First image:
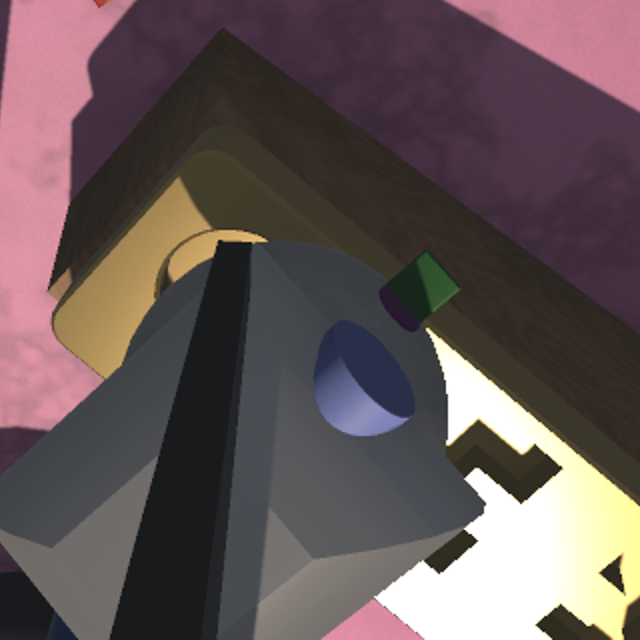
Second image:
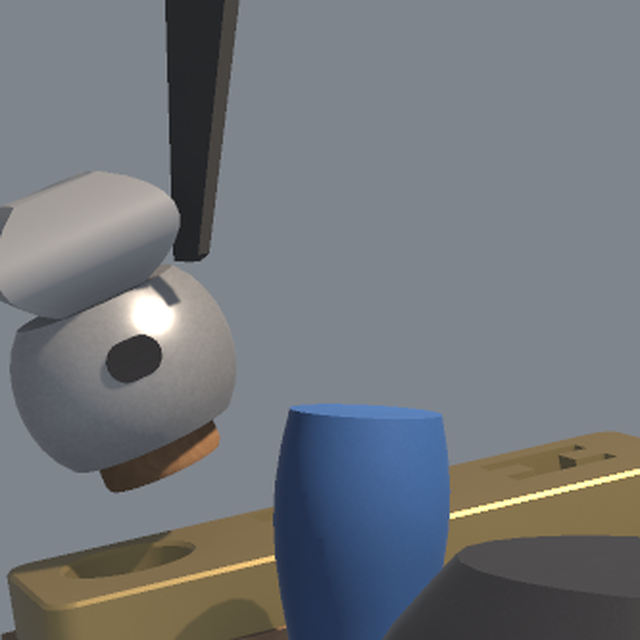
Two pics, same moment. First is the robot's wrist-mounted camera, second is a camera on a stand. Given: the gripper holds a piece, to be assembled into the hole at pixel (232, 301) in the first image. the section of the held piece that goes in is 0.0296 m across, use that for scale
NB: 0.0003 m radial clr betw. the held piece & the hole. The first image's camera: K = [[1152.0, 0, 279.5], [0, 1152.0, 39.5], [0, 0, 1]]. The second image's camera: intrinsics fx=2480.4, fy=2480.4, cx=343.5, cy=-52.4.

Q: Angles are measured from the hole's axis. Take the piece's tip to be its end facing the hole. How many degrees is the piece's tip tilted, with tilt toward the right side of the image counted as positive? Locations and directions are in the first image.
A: 10.8°
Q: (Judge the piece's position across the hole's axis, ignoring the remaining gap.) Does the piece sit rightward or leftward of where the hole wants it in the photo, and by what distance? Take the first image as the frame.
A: Rightward, 19 mm
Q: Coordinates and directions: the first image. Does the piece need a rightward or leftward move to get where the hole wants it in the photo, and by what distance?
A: Leftward, 19 mm
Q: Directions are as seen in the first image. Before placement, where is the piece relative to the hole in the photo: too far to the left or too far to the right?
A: It's too far to the right.
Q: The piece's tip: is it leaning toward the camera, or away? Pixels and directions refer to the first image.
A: away
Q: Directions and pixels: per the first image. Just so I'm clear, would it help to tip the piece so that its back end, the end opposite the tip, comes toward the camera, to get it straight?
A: No
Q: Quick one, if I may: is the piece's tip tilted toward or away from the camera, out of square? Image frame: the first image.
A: Away
